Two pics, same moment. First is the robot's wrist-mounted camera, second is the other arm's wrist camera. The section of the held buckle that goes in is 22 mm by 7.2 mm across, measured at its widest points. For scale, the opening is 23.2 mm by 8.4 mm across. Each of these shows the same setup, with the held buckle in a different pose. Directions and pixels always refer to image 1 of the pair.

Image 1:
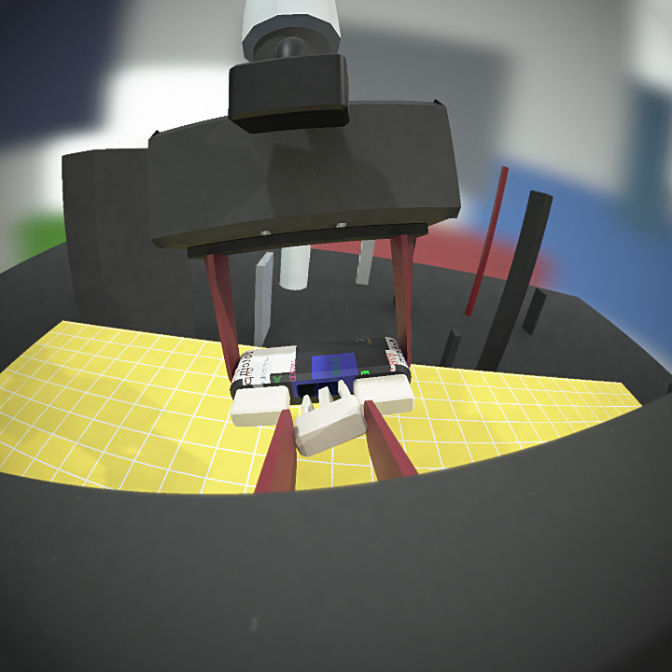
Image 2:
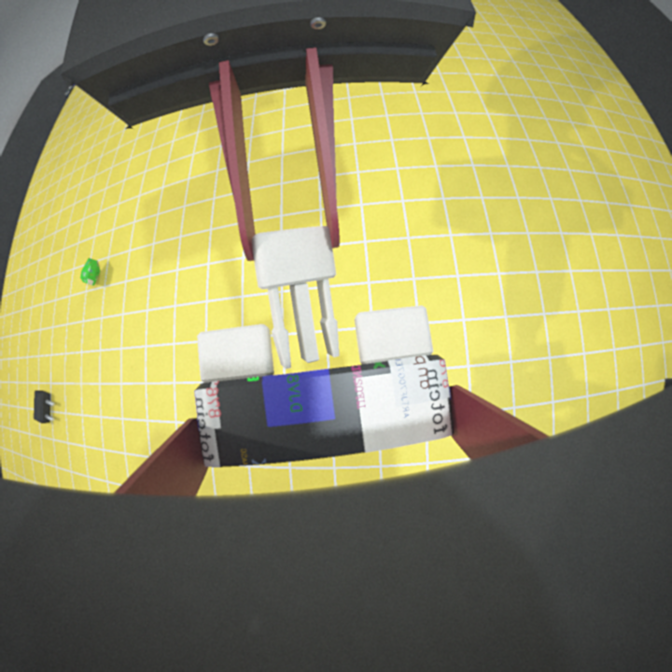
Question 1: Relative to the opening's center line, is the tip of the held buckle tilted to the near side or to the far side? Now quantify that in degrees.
Far side, 20 degrees

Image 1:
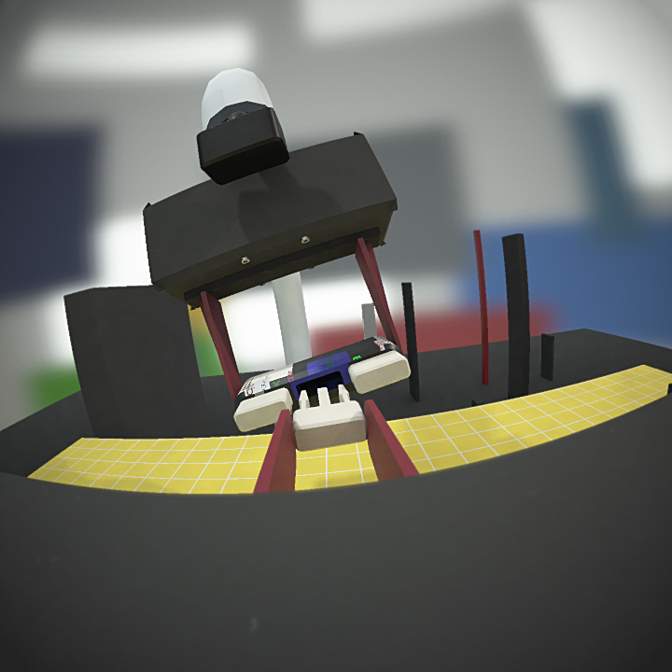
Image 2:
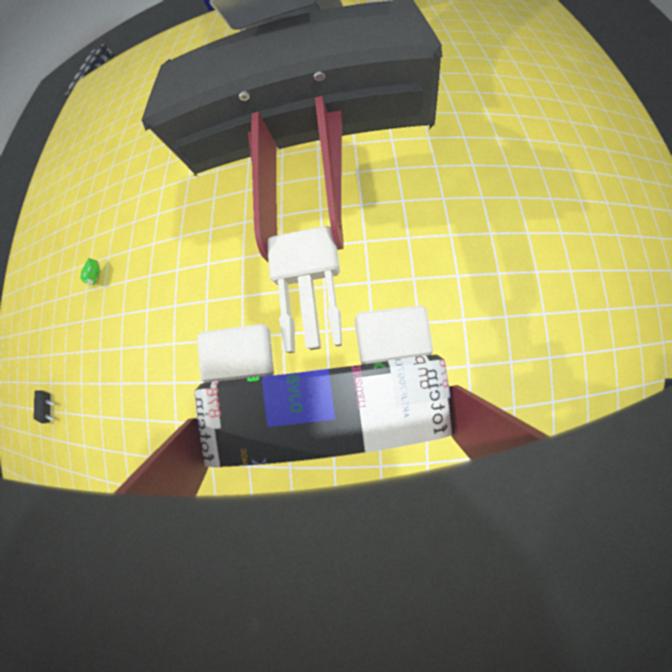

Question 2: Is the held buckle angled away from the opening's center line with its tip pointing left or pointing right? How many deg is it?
0 degrees

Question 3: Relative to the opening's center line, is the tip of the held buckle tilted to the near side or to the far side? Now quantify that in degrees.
0 degrees

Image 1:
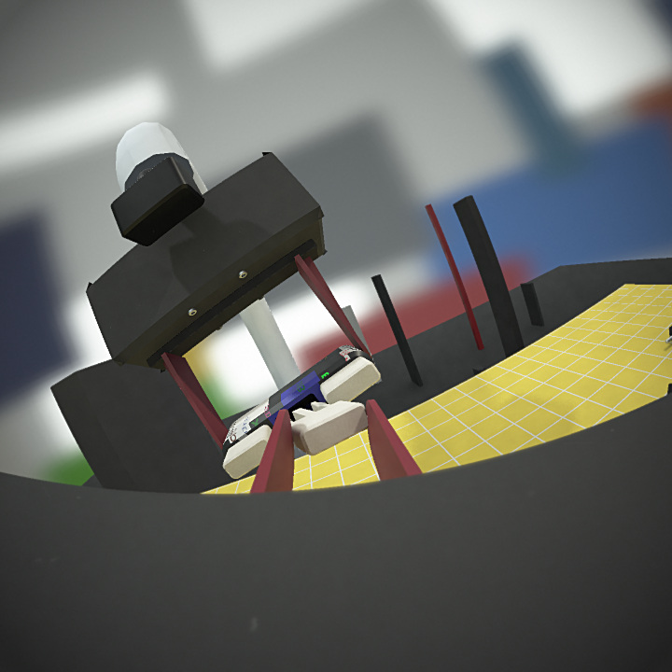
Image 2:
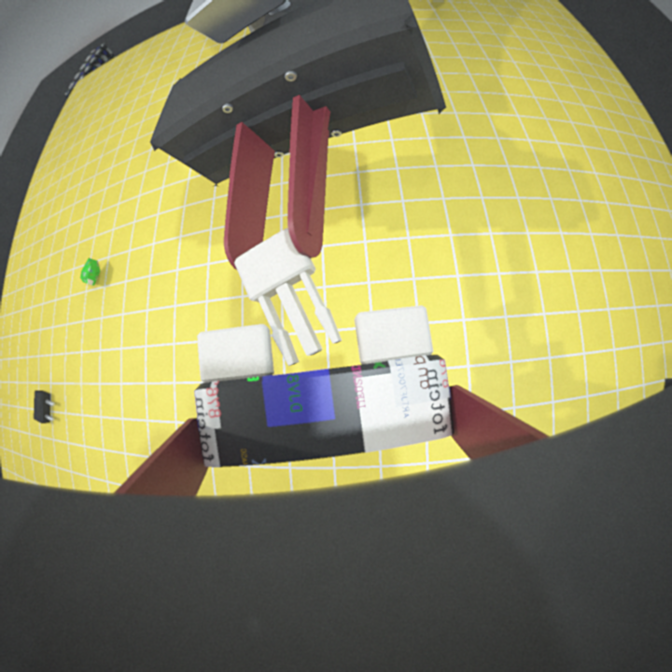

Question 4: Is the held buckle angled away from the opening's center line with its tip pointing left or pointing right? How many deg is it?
Left, 16 degrees

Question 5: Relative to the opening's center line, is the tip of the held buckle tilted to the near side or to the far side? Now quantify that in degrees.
Far side, 9 degrees
